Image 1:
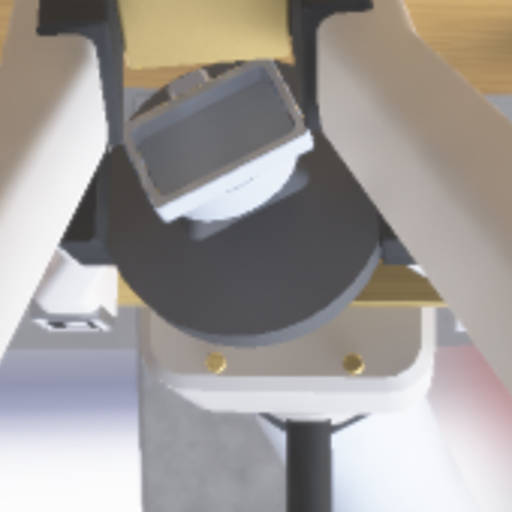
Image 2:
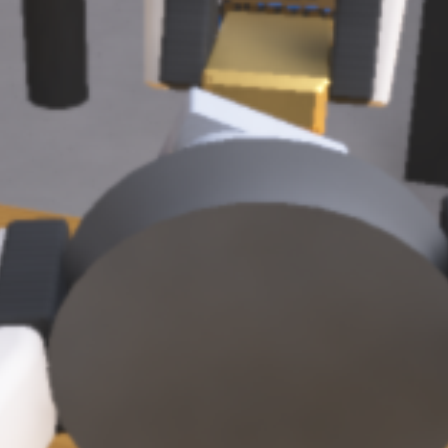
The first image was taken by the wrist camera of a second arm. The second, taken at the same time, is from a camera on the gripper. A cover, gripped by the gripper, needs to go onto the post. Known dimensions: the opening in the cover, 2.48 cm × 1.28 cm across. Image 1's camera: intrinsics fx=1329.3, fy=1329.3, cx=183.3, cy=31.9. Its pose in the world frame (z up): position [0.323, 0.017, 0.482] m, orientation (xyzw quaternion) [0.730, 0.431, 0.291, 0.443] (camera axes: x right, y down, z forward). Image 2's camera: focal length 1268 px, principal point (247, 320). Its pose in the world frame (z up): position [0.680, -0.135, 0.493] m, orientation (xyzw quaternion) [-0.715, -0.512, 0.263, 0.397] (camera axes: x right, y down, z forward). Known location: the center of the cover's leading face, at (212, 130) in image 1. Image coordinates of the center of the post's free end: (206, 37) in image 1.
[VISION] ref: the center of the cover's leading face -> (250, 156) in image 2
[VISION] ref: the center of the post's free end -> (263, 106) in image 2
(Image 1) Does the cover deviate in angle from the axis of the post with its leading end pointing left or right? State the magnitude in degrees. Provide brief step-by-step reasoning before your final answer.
Leading end at (212, 130)
50 mm back along its center line: (247, 203)
If it were straight, that would be at (221, 249)
The difference has a component of 29.2 px right
At about 5.13 px/mm, that's 29.2 / 5.13 = 5.7 mm
Its rear end leans asin(5.7 / 50) = 7° that way, so its leading end points left
Answer: Left, 7°
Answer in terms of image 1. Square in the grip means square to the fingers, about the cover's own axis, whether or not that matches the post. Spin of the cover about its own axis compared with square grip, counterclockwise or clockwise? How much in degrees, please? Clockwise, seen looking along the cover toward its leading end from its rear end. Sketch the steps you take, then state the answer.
Across its leading end, its midline runs from (134, 169) to (289, 90)
Square in the fingers, that would run from (127, 131) to (298, 128)
So it's rolled about 27° clockwise
Answer: Clockwise, 27°
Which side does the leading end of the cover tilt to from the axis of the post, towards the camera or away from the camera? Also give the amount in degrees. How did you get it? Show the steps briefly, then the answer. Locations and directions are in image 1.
Leading end at (212, 130)
50 mm back along its center line: (247, 203)
If it were straight, that would be at (221, 249)
The difference has a component of 42.1 px away from the camera
At about 4.76 px/mm, that's 42.1 / 4.76 = 8.8 mm
Its rear end leans asin(8.8 / 50) = 10° that way, so its leading end points towards the camera
Answer: Towards, 10°
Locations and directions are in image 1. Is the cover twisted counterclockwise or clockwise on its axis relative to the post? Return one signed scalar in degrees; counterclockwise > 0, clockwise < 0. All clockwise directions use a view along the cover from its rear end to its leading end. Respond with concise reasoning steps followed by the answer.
Across its leading end, its midline runs from (134, 169) to (289, 90)
Matched to the post, that would run from (127, 140) to (298, 119)
So it's rolled about 21° clockwise
Answer: -21
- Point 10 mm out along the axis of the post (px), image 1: (208, 72)
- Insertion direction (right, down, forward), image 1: [-0.06, -0.53, -0.85]
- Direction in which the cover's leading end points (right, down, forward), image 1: [-0.16, -0.36, -0.92]
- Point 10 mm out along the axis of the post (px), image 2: (259, 123)
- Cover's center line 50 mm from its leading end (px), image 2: (262, 350)
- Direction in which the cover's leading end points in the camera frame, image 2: [-0.03, -0.61, 0.79]
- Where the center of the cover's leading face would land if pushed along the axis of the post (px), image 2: (262, 104)
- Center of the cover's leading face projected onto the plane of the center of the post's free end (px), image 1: (205, 39)
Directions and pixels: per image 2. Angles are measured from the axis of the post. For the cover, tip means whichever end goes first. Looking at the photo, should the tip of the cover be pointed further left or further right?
It should be pointed further right.
